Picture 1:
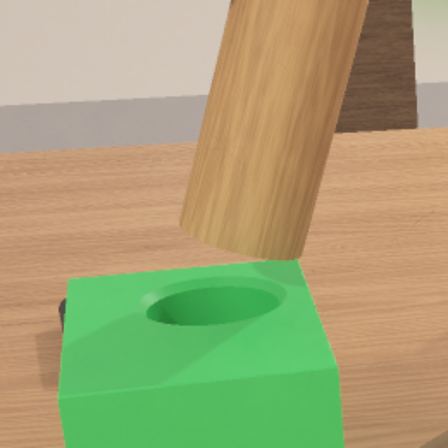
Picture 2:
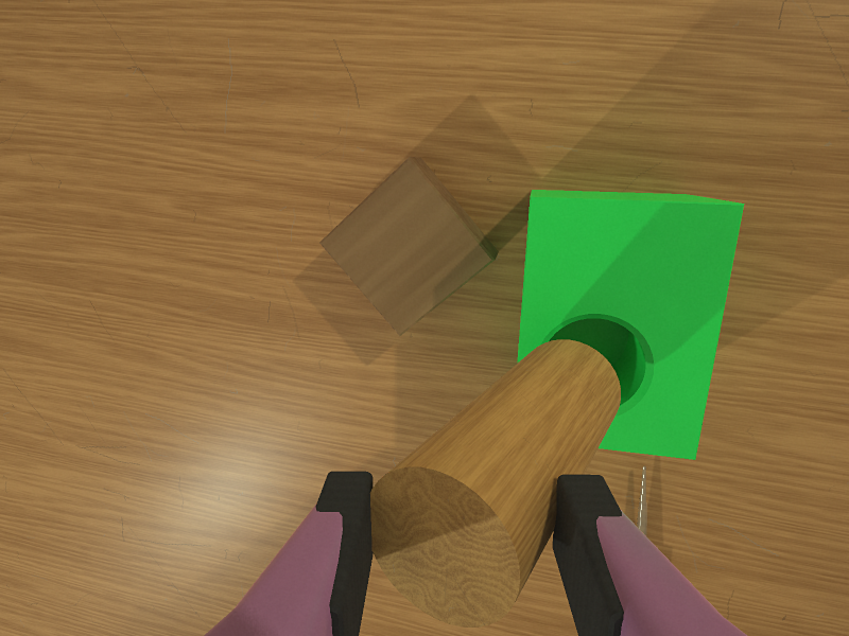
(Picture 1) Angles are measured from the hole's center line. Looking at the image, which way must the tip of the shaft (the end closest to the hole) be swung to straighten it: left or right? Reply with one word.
right

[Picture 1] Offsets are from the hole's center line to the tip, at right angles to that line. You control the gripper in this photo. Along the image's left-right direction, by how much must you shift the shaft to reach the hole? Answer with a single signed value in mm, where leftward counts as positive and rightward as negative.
+8 mm

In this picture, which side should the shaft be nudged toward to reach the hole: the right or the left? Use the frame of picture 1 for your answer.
It should be nudged toward the left.

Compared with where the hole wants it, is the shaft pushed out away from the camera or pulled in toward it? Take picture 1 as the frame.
Pushed out

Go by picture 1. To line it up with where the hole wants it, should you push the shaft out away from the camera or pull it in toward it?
Pull in

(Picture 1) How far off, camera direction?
2 mm too far from the camera.
